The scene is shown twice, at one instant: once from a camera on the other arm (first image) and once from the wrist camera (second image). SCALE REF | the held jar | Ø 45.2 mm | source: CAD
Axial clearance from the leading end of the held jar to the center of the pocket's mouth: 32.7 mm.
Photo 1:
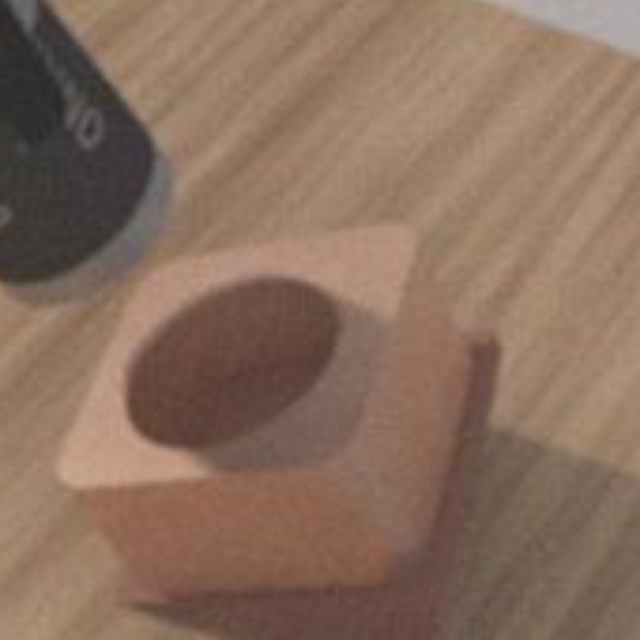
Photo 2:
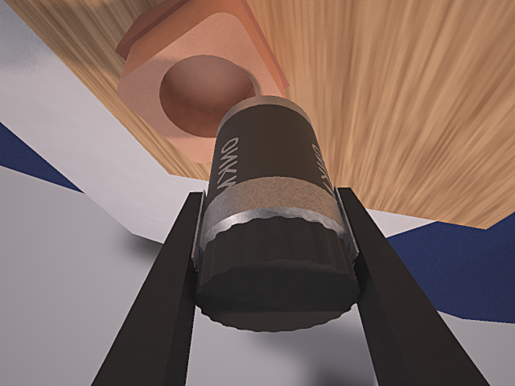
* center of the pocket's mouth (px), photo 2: [209, 102]
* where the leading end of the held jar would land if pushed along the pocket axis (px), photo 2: [257, 98]
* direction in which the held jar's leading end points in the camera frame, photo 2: [-0.02, -0.70, 0.72]

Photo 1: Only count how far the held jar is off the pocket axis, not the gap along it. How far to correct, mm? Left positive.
-10.3 mm

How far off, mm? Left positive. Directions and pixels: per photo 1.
10.3 mm
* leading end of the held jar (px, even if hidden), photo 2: [265, 139]

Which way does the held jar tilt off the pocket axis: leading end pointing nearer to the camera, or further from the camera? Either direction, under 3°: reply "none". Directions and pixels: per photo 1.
further

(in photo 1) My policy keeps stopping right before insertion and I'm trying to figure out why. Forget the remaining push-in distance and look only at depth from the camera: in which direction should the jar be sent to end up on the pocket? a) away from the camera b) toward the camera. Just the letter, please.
b

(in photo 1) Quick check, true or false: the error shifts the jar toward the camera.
False
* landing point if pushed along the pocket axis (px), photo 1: [157, 333]
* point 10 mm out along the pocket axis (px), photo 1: [209, 327]
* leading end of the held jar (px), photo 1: [87, 225]
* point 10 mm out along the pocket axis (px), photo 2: [209, 113]
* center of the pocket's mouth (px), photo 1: [230, 360]
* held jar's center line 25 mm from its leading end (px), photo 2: [267, 173]

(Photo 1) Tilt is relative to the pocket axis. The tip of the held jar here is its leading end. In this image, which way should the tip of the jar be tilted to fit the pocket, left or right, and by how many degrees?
Left, 7 degrees
